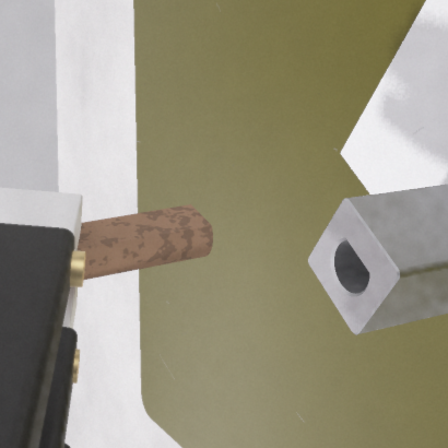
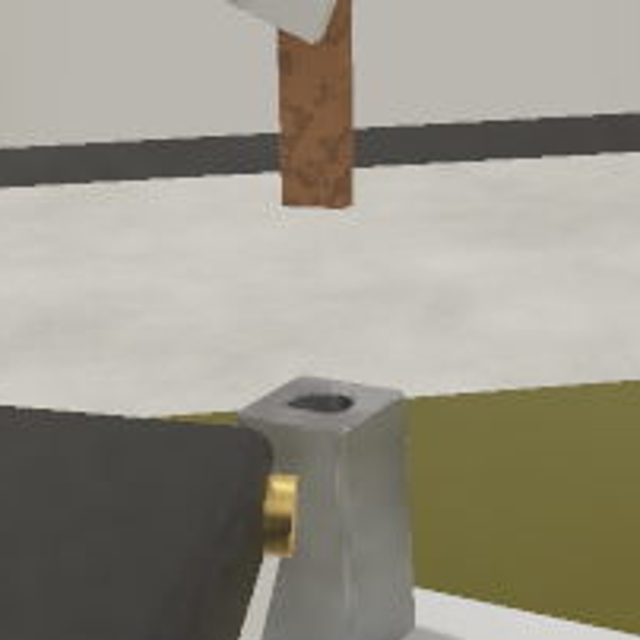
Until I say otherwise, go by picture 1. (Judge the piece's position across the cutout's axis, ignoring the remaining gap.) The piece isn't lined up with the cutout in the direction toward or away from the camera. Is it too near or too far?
Too near
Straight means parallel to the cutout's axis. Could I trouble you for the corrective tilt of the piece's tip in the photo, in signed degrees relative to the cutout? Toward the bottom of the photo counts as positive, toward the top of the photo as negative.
+2°
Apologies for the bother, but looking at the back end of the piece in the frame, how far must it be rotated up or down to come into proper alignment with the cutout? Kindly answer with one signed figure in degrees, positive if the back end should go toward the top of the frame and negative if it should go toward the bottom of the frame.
+2°
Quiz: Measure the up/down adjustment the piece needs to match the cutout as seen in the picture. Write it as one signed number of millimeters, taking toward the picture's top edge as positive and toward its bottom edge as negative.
-13 mm
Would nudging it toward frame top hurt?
Yes
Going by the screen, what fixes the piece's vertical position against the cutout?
Bring it lower
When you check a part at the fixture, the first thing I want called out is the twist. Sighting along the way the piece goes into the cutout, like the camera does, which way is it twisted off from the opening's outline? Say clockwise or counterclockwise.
counterclockwise
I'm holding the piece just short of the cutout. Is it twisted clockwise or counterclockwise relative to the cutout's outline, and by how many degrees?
Counterclockwise, 21 degrees.
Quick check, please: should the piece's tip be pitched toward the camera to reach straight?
No
